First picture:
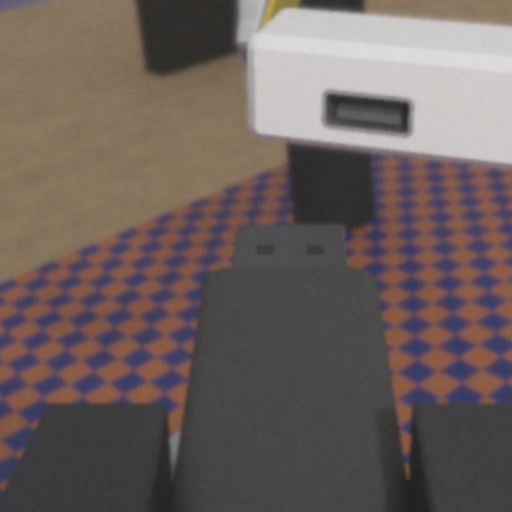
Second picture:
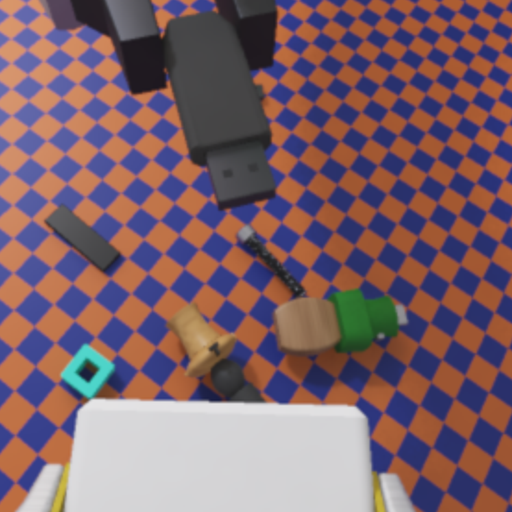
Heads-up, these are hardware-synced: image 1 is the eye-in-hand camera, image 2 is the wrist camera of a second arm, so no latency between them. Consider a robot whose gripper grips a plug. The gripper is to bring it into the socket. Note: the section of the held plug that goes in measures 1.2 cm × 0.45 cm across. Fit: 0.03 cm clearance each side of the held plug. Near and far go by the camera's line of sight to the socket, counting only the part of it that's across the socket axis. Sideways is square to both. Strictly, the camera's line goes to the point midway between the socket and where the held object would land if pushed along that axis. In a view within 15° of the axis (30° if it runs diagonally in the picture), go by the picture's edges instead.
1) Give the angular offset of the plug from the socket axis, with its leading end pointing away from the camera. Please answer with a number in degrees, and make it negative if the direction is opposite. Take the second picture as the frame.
0
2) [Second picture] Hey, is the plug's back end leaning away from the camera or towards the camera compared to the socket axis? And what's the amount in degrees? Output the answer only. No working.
0°
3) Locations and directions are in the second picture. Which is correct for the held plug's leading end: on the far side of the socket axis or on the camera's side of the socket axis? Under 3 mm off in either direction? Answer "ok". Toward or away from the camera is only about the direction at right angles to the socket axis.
ok
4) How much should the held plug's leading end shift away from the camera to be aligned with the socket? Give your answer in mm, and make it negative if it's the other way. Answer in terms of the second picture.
+0.1
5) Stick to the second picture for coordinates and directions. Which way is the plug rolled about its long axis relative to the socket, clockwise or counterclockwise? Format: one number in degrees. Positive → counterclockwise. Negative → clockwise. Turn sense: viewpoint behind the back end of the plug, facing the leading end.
0
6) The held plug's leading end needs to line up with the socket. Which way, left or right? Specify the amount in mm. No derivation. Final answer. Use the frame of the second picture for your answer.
0.1 mm left
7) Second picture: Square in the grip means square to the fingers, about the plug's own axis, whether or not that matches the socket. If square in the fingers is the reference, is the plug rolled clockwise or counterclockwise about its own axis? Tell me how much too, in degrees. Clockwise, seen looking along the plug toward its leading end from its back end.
0°
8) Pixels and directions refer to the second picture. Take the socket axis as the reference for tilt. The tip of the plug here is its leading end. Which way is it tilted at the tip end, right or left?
right
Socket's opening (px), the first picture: (367, 113)
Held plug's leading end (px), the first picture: (290, 241)
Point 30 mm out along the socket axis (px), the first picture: (313, 204)
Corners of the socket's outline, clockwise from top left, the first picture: (326, 93), (409, 101), (408, 133), (325, 124)
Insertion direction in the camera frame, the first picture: [0.29, -0.31, 0.91]
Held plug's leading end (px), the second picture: (247, 200)
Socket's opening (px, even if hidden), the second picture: (243, 412)
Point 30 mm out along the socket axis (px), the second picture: (246, 244)
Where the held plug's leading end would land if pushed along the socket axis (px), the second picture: (244, 412)
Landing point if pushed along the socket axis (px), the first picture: (366, 112)
